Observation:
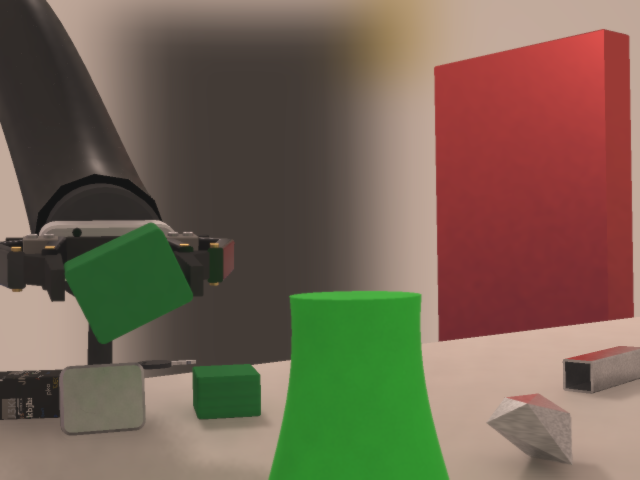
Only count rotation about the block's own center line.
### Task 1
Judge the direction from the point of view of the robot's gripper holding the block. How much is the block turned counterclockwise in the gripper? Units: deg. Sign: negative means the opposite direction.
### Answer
-25

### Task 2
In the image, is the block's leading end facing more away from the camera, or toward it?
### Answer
toward
